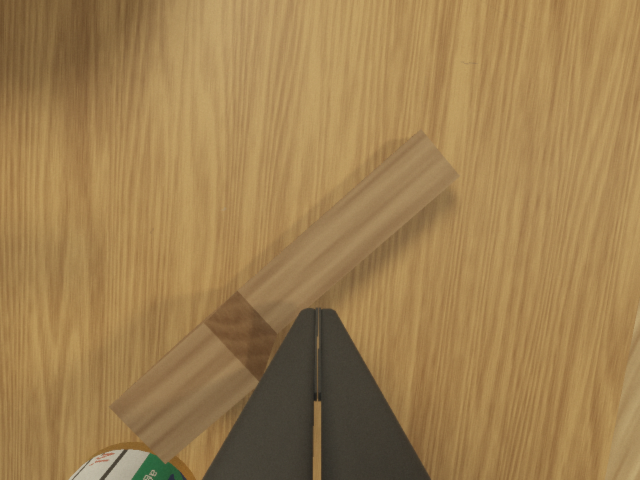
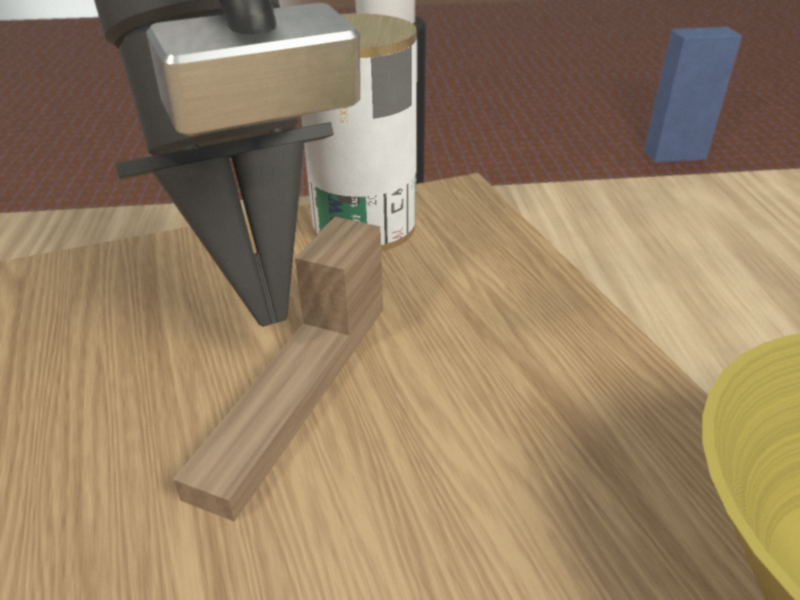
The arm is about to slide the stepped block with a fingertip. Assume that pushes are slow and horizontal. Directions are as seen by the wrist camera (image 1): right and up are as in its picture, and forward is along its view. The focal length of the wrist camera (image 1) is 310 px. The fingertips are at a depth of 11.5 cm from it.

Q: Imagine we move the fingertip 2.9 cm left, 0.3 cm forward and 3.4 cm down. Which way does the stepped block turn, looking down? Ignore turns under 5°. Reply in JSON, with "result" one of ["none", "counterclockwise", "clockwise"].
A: {"result": "none"}
